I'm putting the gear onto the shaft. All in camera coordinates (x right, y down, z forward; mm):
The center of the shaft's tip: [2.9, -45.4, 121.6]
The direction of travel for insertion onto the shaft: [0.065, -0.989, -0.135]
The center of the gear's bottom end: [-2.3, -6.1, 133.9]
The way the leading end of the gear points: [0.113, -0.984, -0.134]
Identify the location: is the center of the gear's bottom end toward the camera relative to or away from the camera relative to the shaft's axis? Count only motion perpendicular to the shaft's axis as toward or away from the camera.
away

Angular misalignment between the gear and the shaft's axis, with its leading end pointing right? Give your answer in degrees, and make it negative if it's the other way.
3

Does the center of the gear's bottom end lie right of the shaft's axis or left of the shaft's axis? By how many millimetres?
left, 3 mm
